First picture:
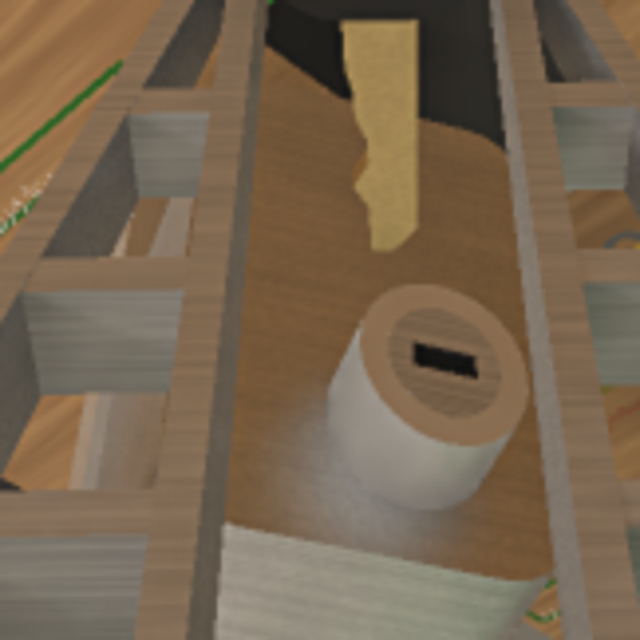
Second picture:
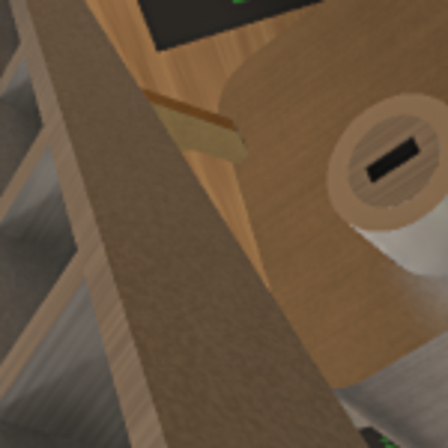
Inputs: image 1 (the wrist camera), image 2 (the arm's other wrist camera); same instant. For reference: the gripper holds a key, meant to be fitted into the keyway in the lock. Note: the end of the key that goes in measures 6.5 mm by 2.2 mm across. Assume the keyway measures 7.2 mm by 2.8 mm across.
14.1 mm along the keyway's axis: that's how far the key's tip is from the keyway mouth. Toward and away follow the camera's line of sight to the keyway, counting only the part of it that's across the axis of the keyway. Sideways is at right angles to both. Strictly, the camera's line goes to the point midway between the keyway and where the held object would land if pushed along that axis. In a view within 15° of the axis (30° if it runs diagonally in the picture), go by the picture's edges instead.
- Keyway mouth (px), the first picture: (444, 360)
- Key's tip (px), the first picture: (382, 242)
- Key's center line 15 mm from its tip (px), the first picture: (380, 129)
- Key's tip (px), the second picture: (242, 152)
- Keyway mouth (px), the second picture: (392, 160)
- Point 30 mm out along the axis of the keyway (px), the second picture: (233, 22)
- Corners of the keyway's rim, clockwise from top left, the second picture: (364, 168), (412, 136), (421, 152), (372, 184)
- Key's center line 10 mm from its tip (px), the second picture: (169, 127)
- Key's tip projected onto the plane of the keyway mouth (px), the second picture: (314, 210)
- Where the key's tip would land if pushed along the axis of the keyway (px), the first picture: (336, 333)
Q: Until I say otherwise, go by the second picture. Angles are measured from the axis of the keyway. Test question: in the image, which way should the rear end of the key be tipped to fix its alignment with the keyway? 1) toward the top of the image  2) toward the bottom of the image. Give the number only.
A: 1
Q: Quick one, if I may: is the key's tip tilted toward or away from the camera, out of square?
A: Toward
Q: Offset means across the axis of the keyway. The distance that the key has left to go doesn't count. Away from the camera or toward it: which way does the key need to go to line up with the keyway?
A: toward
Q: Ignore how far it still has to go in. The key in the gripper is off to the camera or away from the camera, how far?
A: Away from the camera, 5 mm.
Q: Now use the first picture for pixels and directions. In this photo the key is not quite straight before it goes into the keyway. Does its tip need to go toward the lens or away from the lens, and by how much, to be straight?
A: Toward the lens, 9°
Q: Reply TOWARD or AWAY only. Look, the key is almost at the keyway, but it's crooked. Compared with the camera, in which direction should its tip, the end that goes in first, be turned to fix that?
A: TOWARD
